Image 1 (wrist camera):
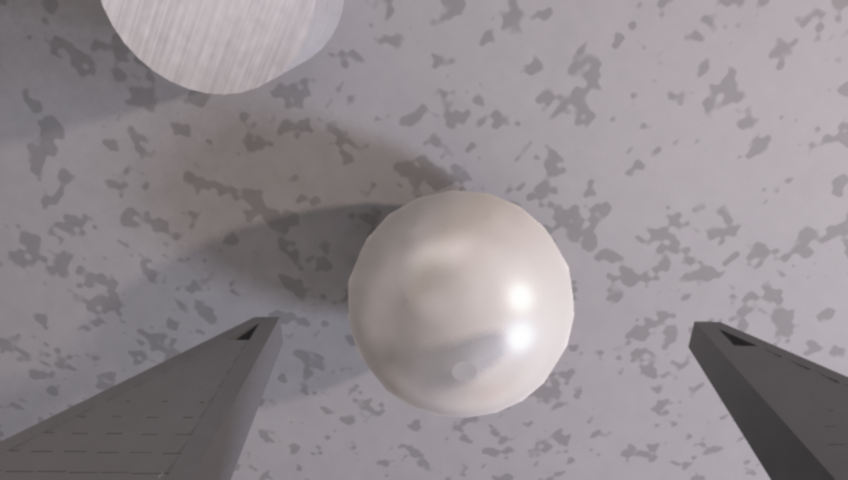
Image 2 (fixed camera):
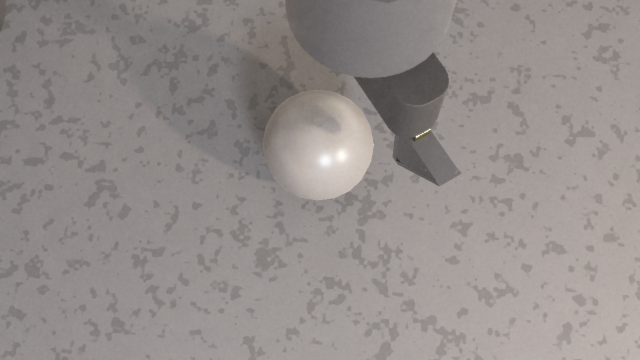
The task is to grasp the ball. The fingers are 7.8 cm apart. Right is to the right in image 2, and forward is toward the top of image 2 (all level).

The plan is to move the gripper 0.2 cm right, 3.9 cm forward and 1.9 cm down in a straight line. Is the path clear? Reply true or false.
true
